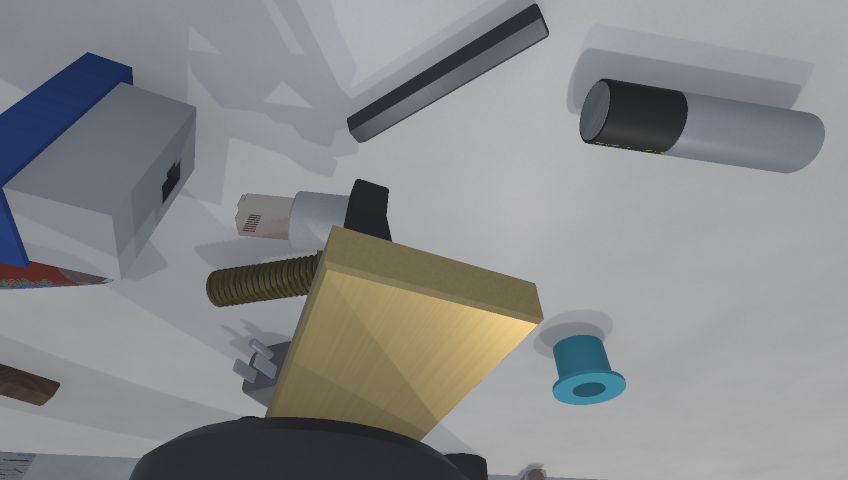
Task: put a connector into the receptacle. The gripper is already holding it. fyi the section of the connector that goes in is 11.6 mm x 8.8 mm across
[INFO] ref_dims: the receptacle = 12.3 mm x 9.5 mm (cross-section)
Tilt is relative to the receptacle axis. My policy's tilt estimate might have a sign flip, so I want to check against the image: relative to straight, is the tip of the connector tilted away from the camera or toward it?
The tip is tilted away from the camera.
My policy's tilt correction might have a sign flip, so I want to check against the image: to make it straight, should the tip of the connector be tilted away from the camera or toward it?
The tip should be tilted toward the camera.
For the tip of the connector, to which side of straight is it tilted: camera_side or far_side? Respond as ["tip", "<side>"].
["tip", "far_side"]
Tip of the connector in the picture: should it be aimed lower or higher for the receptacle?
higher
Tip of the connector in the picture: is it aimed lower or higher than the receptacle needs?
lower
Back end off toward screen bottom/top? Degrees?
Toward screen top, 11°
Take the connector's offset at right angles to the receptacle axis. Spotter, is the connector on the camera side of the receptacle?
Yes
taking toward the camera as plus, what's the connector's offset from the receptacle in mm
+4.2 mm
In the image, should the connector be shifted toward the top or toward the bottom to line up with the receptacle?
Toward the top
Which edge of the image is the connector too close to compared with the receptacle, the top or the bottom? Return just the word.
bottom
